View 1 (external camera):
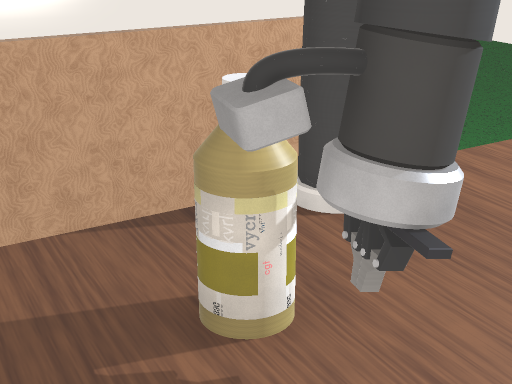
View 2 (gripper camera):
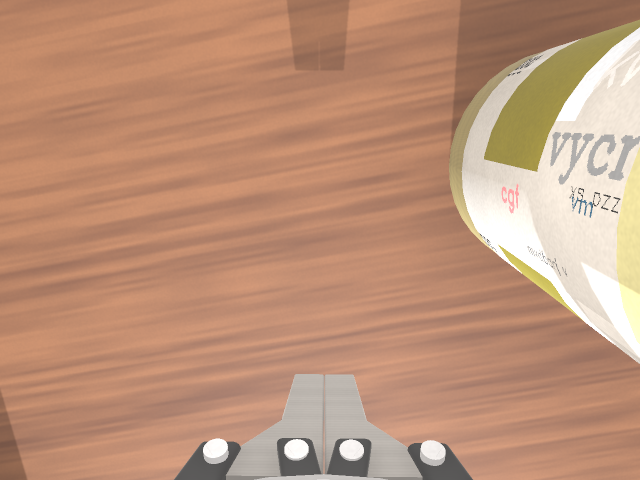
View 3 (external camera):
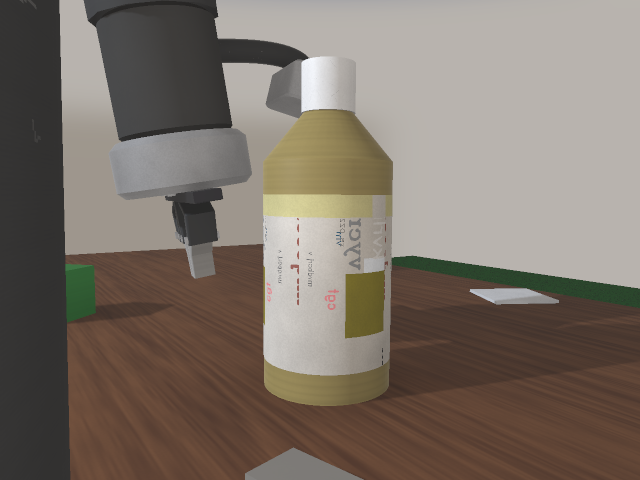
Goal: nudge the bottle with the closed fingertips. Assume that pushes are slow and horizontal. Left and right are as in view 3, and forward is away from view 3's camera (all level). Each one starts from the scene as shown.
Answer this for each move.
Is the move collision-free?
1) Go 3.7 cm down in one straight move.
Yes
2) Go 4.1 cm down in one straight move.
Yes
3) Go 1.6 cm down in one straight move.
Yes
